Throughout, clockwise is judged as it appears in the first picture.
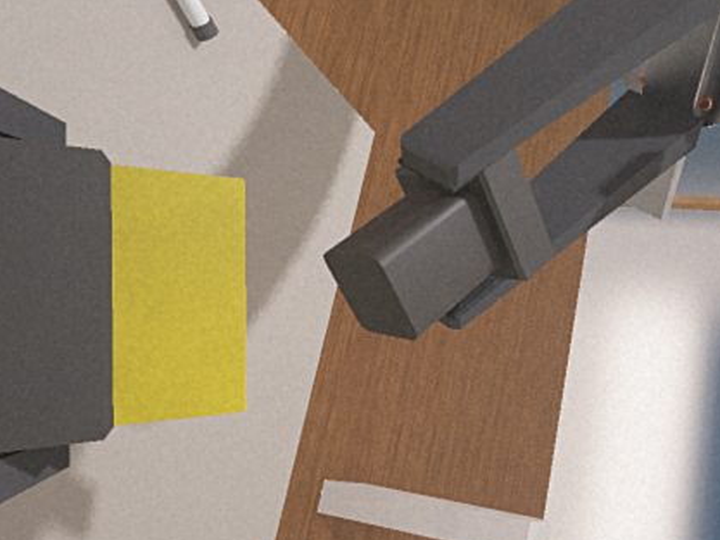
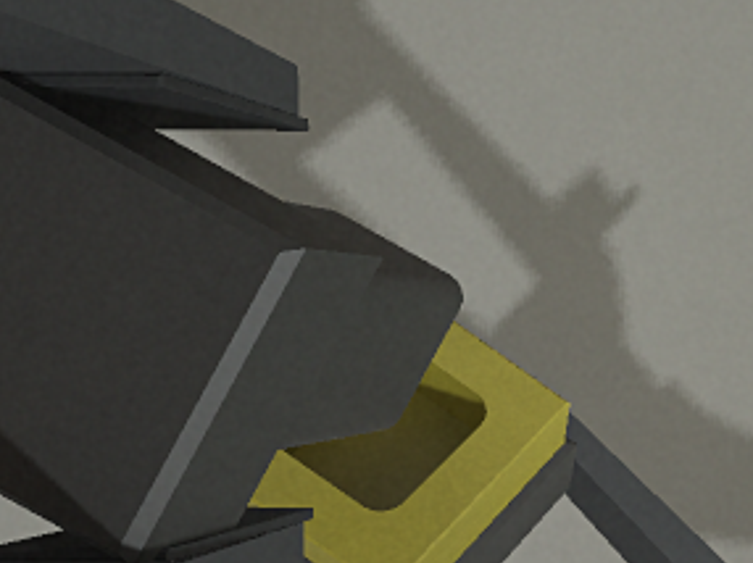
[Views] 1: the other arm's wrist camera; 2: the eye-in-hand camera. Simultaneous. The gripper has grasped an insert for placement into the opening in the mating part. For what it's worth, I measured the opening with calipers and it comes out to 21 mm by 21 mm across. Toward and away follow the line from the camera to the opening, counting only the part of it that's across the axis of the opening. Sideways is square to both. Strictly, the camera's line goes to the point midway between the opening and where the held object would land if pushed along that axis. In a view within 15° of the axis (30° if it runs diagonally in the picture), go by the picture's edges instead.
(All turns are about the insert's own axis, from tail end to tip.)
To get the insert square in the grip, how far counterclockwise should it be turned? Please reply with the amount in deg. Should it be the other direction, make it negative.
-29
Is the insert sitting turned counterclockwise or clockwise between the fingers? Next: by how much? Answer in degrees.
Counterclockwise, 29°
